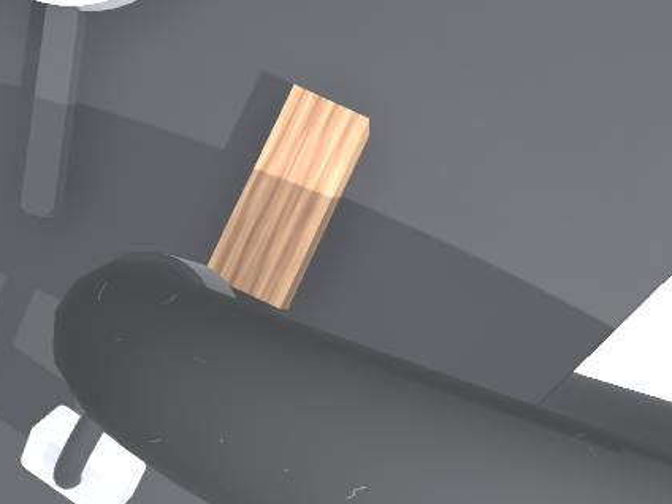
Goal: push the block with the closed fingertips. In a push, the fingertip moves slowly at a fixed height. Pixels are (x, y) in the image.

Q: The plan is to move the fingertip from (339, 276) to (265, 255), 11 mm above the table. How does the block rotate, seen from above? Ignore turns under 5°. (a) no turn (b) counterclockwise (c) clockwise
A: c
